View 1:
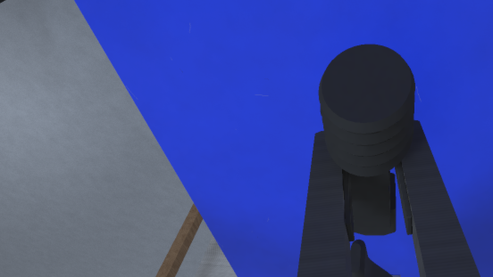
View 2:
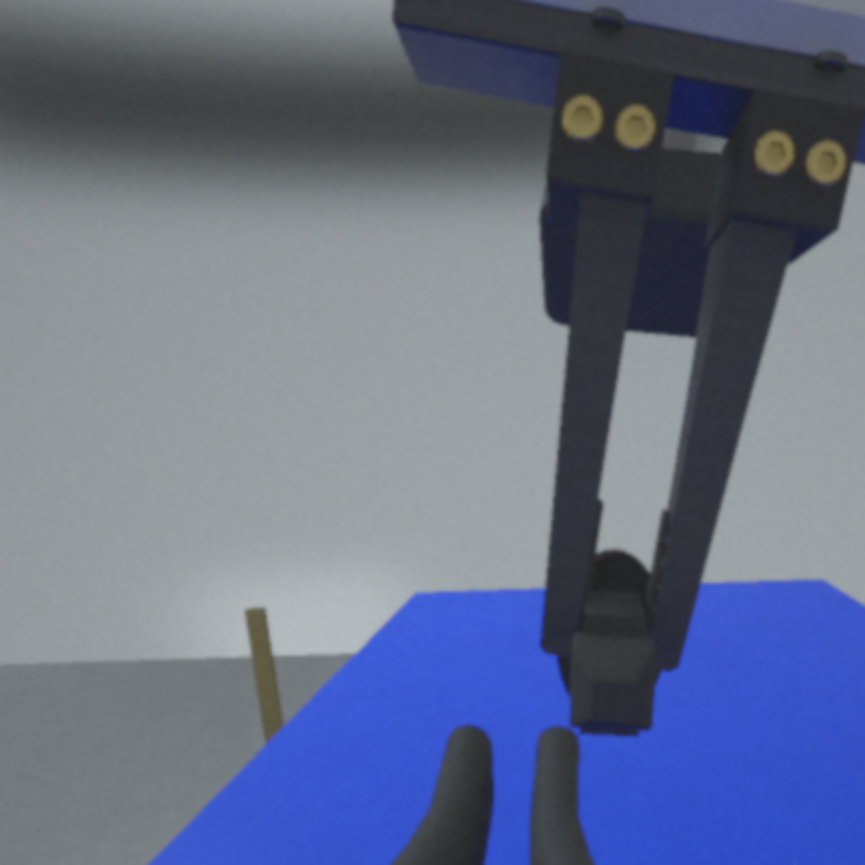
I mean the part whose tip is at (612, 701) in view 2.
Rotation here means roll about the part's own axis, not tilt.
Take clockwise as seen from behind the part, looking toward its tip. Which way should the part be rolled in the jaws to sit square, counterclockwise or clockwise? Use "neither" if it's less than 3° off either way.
counterclockwise
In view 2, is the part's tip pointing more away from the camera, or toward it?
toward
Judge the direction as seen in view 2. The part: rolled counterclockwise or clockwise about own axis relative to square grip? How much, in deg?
counterclockwise, 6°
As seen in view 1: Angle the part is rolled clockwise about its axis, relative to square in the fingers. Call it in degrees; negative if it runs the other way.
6
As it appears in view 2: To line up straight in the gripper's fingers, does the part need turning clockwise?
yes
